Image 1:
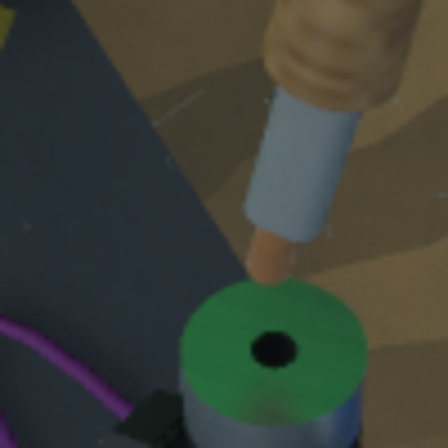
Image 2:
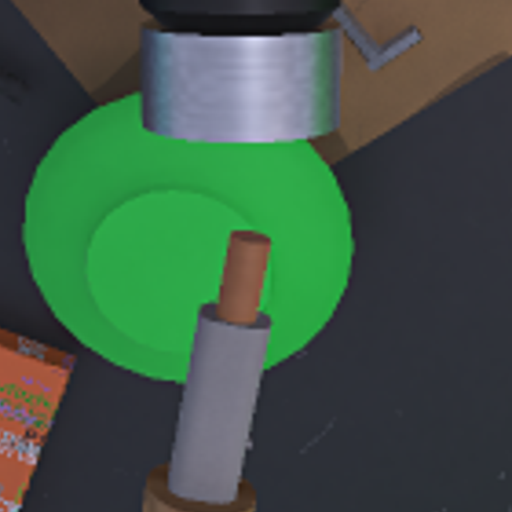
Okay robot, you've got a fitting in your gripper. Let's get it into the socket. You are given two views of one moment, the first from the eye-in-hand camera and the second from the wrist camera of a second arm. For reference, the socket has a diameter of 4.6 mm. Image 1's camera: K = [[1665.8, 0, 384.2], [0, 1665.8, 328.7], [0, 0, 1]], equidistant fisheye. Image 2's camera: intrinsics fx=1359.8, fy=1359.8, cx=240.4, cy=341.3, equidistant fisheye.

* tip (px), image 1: [267, 268]
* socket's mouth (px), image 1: [274, 349]
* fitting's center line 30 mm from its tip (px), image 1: [340, 36]
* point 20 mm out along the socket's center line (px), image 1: [276, 209]
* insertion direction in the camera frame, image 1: [-0.06, 0.62, 0.78]
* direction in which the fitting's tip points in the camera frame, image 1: [-0.24, 0.58, 0.78]
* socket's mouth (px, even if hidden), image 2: [240, 122]
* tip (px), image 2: [251, 236]
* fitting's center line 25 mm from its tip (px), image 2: [205, 468]
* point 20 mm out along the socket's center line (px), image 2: [240, 327]
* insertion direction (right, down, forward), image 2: [0.00, -0.94, -0.35]
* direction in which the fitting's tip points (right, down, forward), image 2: [0.18, -0.91, -0.38]
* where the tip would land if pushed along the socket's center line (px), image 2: [251, 121]
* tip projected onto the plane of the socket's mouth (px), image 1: [266, 343]
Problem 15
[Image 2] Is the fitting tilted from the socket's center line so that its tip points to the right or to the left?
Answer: right
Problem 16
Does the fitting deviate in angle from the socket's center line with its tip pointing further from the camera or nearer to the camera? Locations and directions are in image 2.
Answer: nearer
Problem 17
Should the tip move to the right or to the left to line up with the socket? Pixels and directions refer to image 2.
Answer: left
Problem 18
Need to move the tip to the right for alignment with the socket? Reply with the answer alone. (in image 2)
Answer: no
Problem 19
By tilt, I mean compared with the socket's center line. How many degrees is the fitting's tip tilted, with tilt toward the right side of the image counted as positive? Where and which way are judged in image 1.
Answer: -10°
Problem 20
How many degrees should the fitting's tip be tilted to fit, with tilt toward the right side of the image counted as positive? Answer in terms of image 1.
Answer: 10°
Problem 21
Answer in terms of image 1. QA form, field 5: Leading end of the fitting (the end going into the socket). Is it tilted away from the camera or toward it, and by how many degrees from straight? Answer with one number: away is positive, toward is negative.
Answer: 2°
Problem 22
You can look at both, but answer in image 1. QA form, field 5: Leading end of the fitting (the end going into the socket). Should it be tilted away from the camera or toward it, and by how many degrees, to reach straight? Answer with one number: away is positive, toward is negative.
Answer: -2°
